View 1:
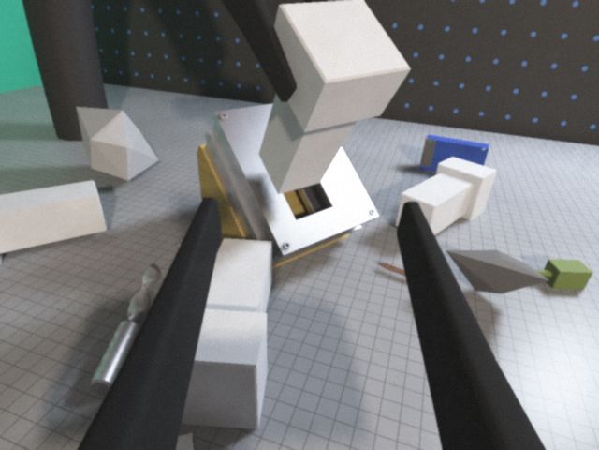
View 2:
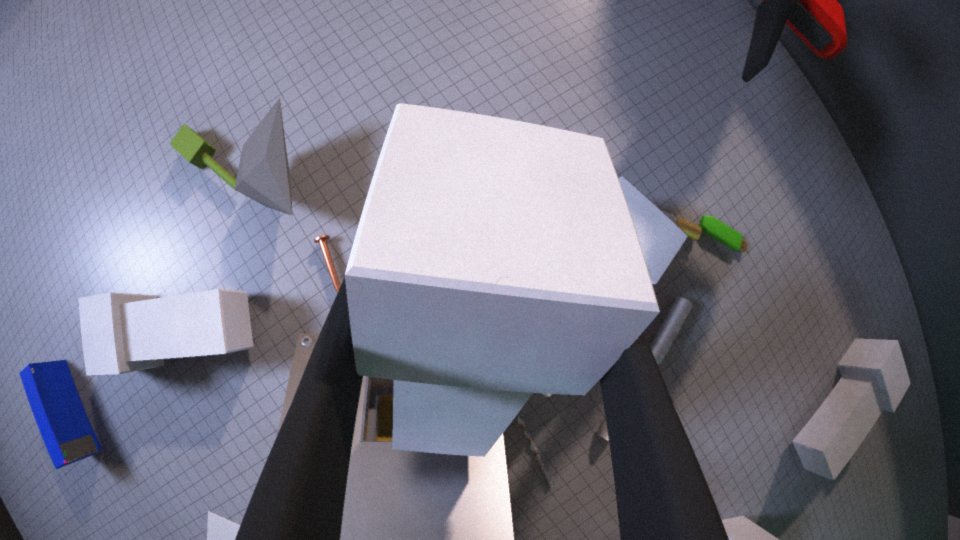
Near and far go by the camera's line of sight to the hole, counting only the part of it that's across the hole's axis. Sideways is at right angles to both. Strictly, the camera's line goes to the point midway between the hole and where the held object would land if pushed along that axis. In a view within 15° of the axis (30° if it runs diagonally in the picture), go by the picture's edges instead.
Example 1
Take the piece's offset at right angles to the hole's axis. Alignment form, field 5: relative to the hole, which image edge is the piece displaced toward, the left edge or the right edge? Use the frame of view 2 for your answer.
Right edge
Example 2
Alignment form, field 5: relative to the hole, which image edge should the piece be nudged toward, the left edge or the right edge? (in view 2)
Left edge
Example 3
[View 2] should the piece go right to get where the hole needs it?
no
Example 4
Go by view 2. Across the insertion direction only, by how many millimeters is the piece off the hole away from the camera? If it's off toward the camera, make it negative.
-16.8 mm
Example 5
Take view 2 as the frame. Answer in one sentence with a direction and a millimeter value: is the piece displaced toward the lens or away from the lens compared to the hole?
It is displaced 16.8 mm toward the lens.
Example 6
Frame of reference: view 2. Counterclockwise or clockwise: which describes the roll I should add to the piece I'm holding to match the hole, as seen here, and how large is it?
Counterclockwise, 4°.
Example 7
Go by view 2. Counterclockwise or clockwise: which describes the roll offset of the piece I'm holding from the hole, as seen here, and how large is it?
Clockwise, 4°.
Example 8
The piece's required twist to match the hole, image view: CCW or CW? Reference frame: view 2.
CCW
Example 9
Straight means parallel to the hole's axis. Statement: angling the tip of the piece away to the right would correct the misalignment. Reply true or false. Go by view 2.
true
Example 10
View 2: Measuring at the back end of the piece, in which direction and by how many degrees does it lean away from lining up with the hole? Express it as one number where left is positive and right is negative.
-7°
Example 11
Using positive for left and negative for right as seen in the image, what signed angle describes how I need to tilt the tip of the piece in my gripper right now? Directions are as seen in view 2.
-7°
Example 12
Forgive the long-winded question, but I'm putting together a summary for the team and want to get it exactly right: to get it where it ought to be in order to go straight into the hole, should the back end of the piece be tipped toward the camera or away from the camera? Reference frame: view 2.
Away
